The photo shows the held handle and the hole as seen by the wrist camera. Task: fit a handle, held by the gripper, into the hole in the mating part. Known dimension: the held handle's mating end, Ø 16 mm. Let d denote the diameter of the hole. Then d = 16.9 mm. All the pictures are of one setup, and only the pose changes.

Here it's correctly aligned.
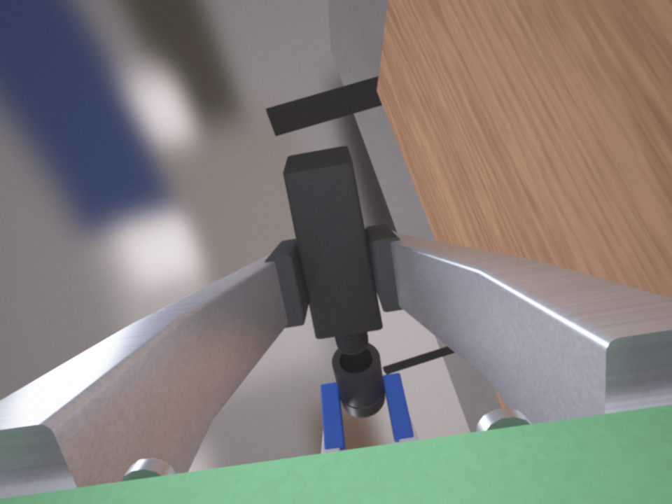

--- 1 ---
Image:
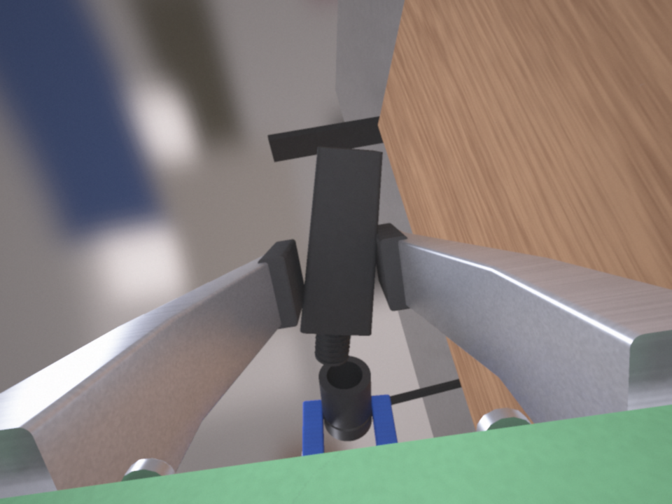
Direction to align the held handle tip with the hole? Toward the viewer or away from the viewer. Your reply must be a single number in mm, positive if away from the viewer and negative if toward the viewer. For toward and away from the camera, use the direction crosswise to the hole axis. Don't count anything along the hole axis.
-1.2

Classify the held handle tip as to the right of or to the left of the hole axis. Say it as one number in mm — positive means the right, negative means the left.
-5.2

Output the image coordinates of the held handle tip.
(331, 356)

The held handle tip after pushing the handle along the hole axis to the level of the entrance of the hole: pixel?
(333, 373)

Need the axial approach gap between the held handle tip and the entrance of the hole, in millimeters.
10.9 mm
